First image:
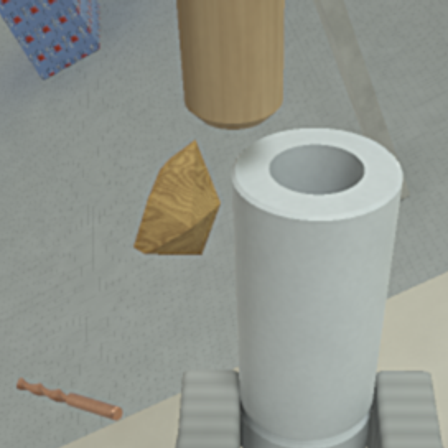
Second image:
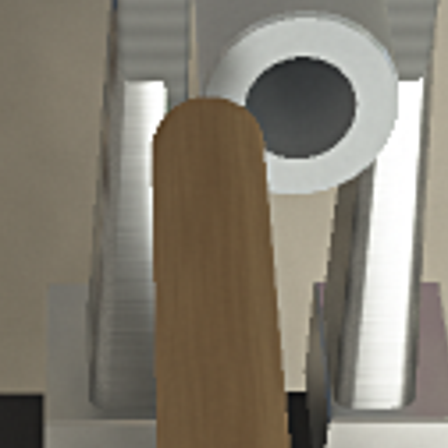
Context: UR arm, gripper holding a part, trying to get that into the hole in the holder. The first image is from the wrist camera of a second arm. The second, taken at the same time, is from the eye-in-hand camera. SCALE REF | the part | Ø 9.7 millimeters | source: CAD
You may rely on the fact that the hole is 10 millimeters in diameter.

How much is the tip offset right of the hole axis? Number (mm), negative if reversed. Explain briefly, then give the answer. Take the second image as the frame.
Tip at (207, 139), hole at (300, 109)
Gap along the axis ≈ 5.7 mm
Pushed straight in, it lands at (205, 102)
Its miss has a component of 94.0 px left
Scale that way ≈ 11.34 px/mm
Offset = 94.0 / 11.34 = 8.3 mm
So: -8.3

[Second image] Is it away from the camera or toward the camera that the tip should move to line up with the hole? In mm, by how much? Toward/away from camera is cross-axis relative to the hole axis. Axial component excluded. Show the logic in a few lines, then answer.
The second image: tip at (207, 139), hole at (300, 109)
The first image: tip at (234, 112), hole at (316, 168)
Let g be the gap along the axis, d the offset away from the second image's camera, and s the offset to the right in the second image
s ≈ -8.3 mm
In the second image it looks 1.3 mm out along the axis: 0.53 g + 0.85 d + 0.04 s = 1.3
In the first image it looks 5.0 mm out along the axis: 0.87 g - 0.49 d + 0.09 s = 5.0
Solving: g = 5.7 mm, d = -1.6 mm
So: Away, 1.6 mm
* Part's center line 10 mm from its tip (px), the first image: (230, 3)
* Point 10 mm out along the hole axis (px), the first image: (321, 70)
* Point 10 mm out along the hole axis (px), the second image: (307, 175)
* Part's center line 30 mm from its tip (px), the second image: (218, 365)
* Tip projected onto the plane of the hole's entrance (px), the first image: (235, 165)
